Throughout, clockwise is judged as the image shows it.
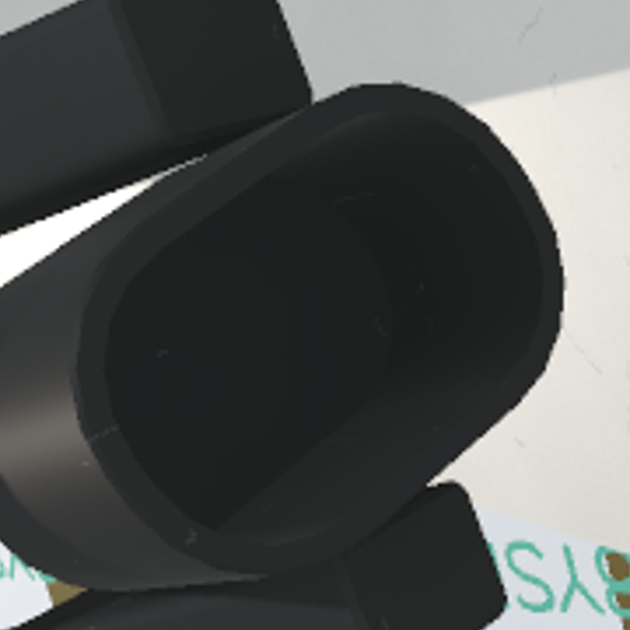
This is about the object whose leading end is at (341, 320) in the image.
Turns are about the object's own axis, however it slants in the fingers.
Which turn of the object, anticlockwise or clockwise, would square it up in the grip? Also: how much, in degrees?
Clockwise, 15 deg

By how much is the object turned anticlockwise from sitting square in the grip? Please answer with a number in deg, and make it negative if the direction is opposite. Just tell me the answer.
15
